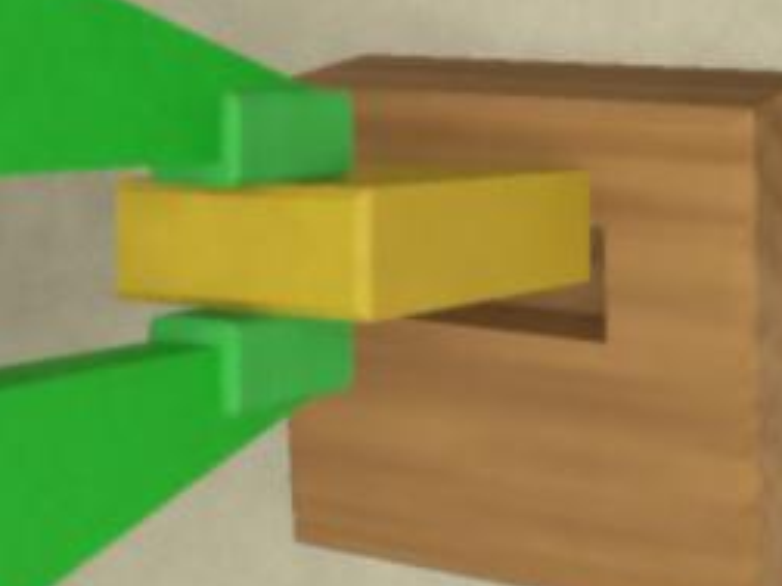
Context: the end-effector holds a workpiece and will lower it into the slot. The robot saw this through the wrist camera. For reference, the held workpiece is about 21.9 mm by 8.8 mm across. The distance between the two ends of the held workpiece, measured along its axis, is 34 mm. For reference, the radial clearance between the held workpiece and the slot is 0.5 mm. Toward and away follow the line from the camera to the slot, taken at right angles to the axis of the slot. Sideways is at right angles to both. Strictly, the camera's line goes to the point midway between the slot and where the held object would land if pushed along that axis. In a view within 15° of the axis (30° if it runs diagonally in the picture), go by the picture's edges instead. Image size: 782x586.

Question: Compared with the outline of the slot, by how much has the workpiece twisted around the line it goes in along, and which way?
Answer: Anticlockwise, 3°.
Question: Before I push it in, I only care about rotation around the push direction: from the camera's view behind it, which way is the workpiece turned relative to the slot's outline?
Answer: Counterclockwise
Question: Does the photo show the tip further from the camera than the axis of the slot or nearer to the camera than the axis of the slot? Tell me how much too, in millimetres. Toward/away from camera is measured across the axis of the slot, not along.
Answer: 2.5 mm nearer
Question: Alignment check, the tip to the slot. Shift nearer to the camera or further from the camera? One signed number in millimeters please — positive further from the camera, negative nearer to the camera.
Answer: 2.5
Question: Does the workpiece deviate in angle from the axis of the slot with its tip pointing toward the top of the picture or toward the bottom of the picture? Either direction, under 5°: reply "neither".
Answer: Down
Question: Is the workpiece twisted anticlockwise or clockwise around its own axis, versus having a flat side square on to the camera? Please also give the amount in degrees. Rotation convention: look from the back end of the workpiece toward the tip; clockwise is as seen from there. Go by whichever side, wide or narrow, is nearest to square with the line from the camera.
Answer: 8° clockwise
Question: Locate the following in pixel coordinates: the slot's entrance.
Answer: [479, 272]
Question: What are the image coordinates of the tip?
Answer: [473, 218]
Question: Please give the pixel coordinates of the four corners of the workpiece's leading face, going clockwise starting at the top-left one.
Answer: [370, 172], [584, 179], [584, 268], [370, 255]
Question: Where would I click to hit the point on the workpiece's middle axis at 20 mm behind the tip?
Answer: [339, 234]
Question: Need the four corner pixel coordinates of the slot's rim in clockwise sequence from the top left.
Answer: [359, 205], [604, 227], [607, 343], [365, 313]
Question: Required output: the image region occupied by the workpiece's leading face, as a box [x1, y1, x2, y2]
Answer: [370, 172, 584, 268]
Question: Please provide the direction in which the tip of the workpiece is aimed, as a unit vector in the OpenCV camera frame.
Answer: [0.57, 0.00, 0.82]
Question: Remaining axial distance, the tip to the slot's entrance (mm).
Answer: 1.1 mm
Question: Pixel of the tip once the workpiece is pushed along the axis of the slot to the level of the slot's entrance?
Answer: [479, 215]
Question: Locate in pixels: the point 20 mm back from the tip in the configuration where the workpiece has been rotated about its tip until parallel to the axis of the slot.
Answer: [349, 278]
